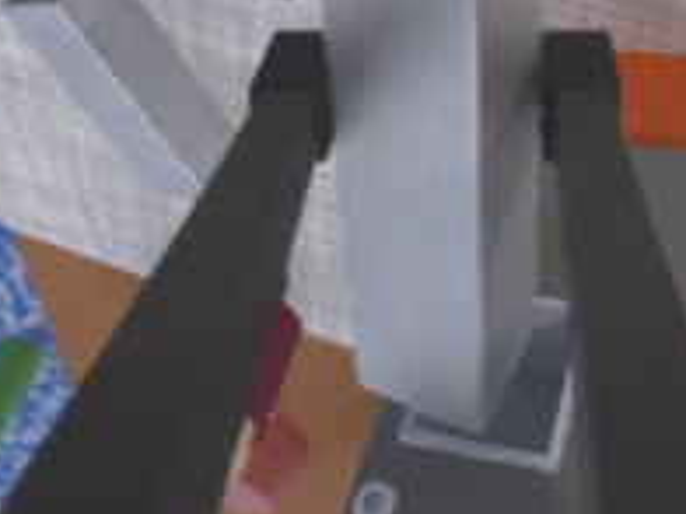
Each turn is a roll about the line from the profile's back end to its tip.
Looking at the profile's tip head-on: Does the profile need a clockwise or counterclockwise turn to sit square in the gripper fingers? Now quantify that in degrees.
clockwise, 23 deg
